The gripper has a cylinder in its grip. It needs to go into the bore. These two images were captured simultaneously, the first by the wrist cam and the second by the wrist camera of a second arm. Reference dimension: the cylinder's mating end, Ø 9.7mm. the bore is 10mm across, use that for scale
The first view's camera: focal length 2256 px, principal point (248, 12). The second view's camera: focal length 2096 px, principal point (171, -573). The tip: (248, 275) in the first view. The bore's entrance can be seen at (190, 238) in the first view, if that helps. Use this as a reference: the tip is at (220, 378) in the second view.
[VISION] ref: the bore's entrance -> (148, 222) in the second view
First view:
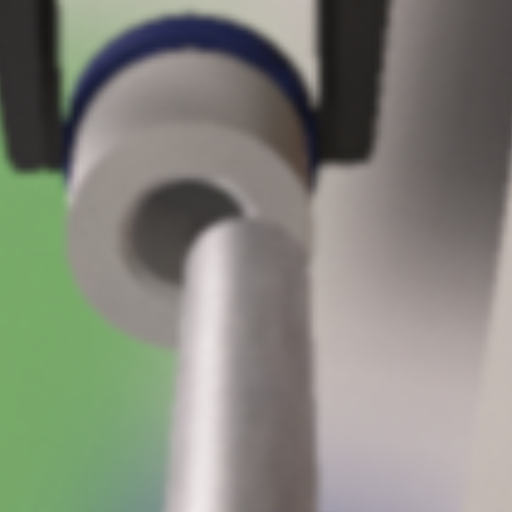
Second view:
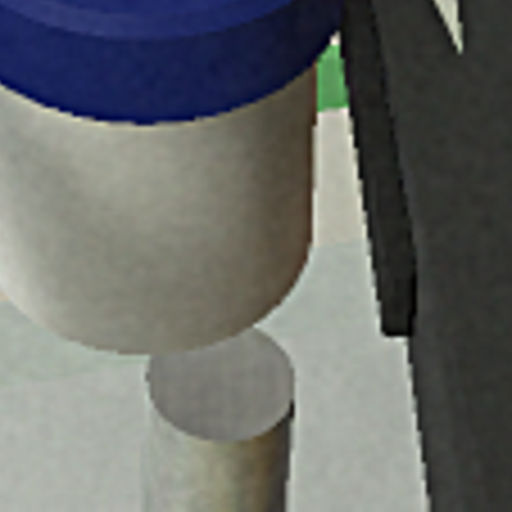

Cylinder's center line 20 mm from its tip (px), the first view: (245, 394)
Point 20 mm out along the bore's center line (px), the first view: (188, 344)
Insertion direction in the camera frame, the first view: [-0.02, -0.30, 0.95]
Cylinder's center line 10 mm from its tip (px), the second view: (215, 486)
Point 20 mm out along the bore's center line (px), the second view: (149, 447)
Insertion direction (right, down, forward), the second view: [0.00, -0.91, -0.41]
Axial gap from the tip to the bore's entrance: 12 mm
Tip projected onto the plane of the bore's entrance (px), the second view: (222, 243)
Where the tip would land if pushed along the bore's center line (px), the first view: (245, 216)

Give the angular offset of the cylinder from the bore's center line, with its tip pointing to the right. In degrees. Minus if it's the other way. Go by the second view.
2

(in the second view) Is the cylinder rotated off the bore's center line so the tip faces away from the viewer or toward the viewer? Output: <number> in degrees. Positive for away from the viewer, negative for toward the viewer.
0

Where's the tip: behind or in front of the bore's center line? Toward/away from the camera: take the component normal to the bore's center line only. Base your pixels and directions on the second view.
In front

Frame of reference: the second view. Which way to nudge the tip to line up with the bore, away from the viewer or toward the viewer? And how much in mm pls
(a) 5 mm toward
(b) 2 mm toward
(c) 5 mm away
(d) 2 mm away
d

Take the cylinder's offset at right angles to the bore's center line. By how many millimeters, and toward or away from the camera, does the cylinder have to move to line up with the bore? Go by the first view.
2 mm away from the camera.

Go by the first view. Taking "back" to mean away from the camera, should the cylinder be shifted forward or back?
back

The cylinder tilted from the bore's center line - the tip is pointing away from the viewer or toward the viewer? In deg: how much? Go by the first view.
0 degrees
